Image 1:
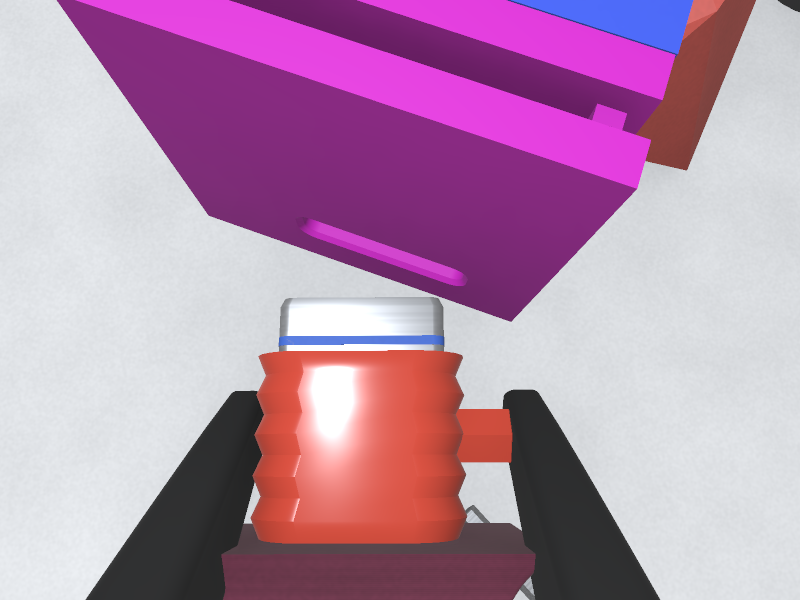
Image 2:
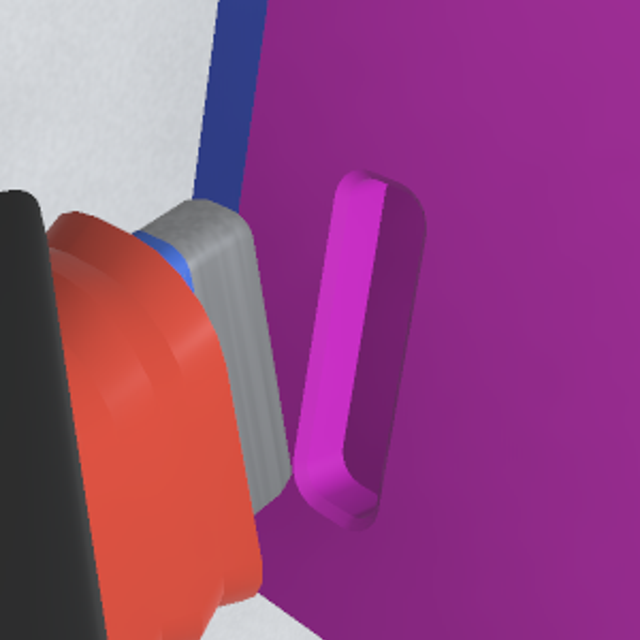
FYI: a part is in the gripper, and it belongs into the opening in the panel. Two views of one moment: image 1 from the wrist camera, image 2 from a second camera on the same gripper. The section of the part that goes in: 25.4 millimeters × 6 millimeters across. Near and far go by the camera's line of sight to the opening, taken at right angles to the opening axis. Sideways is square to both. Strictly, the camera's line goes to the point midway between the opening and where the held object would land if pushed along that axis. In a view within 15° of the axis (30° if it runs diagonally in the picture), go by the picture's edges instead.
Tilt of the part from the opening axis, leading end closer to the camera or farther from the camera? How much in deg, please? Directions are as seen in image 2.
Closer, 12.5°

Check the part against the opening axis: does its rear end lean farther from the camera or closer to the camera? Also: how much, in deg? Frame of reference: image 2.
Farther, 12.5°

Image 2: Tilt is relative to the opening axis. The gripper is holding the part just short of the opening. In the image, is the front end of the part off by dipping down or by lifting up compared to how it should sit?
up

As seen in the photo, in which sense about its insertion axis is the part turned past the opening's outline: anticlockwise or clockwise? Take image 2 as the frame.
anticlockwise

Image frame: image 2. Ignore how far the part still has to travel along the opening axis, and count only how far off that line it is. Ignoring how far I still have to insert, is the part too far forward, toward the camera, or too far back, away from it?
It's too far back.

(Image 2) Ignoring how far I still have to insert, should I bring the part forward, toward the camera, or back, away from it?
I should bring it forward.

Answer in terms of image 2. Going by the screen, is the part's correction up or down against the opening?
The correction is down on the screen.

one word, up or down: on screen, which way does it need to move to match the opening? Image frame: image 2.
down

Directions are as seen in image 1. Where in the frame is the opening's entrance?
(381, 252)

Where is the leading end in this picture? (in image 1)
(362, 301)

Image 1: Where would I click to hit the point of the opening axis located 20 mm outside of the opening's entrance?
(334, 374)

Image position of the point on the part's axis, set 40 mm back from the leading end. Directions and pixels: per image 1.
(359, 571)

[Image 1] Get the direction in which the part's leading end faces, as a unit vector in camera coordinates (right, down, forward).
[0.00, -0.97, 0.23]

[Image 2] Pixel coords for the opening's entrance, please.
(356, 353)

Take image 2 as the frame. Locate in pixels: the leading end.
(245, 343)

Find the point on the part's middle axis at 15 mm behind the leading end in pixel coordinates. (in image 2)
(91, 454)

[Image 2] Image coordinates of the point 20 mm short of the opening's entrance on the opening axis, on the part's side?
(160, 419)

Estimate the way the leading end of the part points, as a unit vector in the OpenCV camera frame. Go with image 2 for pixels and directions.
[0.76, -0.40, 0.51]

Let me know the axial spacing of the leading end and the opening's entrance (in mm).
7 mm

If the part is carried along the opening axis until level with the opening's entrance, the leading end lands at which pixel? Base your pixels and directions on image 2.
(311, 323)

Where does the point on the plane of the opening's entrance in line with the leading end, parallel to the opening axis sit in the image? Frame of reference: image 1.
(378, 260)
